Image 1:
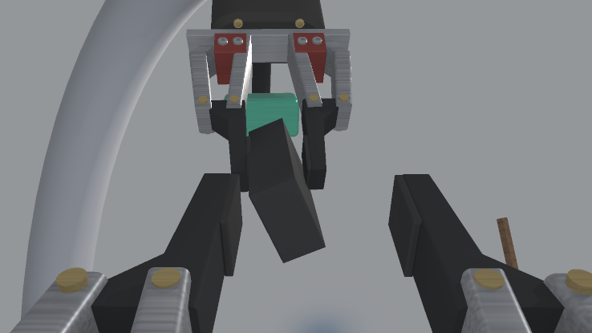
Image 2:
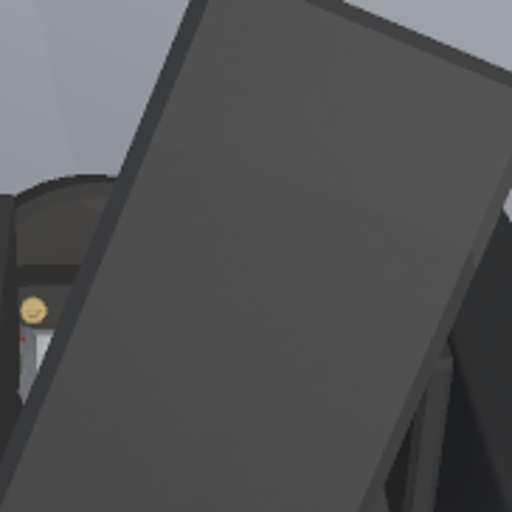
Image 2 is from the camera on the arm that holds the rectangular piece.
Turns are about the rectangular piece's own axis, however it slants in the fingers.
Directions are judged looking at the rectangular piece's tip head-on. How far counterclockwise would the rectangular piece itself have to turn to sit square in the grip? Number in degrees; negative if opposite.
-22.2
